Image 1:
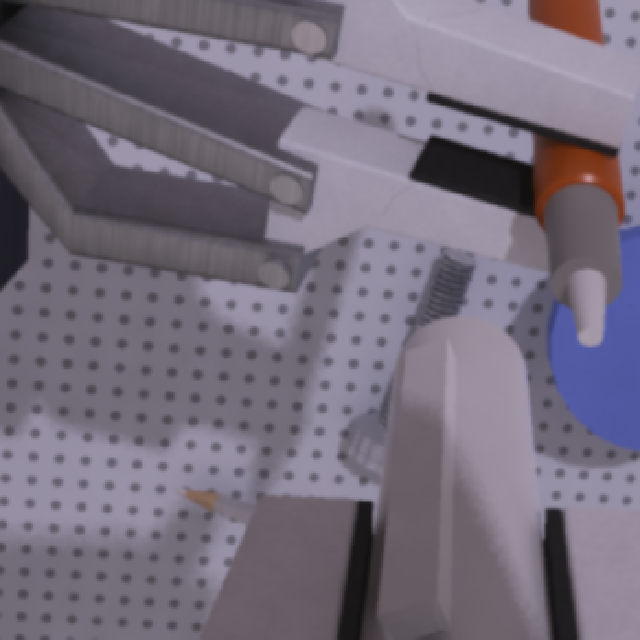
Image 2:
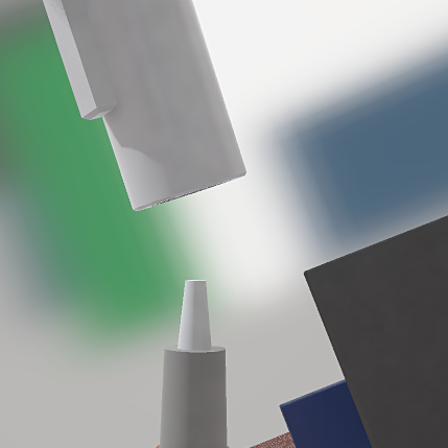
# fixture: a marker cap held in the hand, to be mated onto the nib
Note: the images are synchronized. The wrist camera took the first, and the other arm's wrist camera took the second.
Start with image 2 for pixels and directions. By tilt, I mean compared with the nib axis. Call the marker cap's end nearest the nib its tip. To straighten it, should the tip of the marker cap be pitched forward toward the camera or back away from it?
The tip should be pitched forward toward the camera.

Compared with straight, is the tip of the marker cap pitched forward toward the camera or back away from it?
The tip is pitched back away from the camera.

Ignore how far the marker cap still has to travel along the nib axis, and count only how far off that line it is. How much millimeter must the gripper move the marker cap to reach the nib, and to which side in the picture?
0.8 mm to the right

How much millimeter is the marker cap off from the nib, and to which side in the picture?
0.8 mm to the left

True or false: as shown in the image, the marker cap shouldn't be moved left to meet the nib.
True

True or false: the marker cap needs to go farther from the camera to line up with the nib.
True

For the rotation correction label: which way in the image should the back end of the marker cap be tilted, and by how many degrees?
Right, 19°
